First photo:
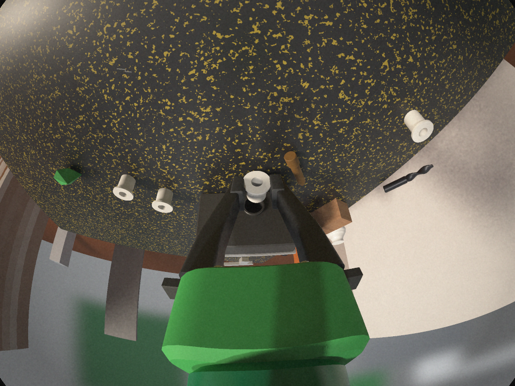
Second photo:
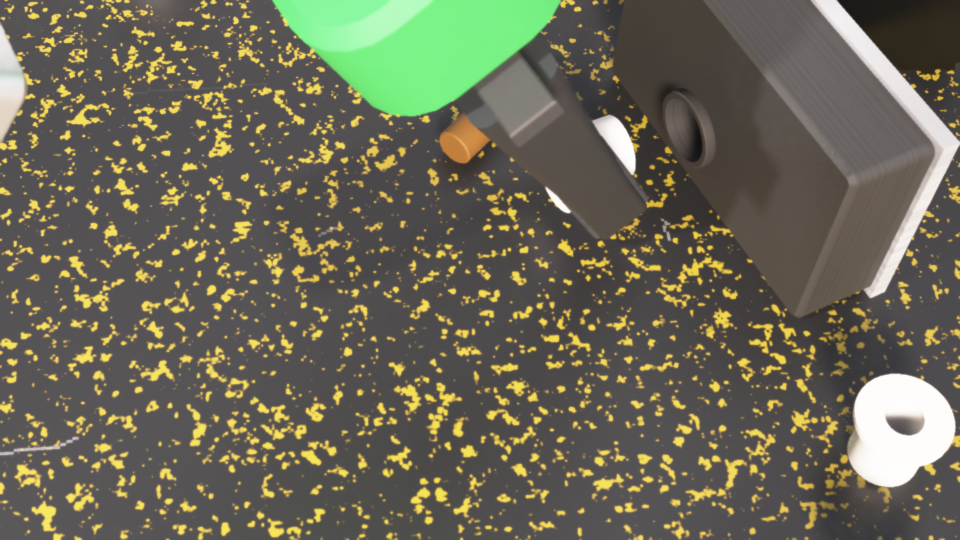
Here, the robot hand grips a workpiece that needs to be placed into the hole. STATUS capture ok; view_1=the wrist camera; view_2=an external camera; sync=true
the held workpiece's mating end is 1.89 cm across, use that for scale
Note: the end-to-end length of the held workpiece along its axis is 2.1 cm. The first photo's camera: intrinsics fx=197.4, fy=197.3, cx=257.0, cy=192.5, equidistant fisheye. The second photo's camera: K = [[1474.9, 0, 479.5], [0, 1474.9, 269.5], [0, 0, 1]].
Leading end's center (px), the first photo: x=256, y=194
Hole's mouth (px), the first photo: x=253, y=204
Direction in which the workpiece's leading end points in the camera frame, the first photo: [-0.03, 0.56, 0.83]
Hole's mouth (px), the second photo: x=683, y=130
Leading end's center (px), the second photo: x=618, y=146
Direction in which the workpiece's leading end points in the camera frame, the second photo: [0.90, -0.34, 0.28]
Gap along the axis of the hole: 20.3 mm
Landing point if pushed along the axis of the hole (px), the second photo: x=678, y=123
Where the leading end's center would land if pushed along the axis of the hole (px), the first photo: x=256, y=205
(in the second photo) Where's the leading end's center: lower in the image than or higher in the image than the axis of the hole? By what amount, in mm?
Higher, 2.4 mm
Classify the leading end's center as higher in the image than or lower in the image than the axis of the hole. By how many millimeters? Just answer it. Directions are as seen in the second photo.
Higher, 2.4 mm
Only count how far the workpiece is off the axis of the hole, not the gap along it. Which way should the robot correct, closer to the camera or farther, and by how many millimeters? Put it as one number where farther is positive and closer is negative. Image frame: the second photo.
-1.3 mm
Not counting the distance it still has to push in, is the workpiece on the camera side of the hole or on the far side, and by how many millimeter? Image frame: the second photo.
On the far side, 1.3 mm.
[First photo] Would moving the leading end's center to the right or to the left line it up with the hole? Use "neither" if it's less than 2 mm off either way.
Left
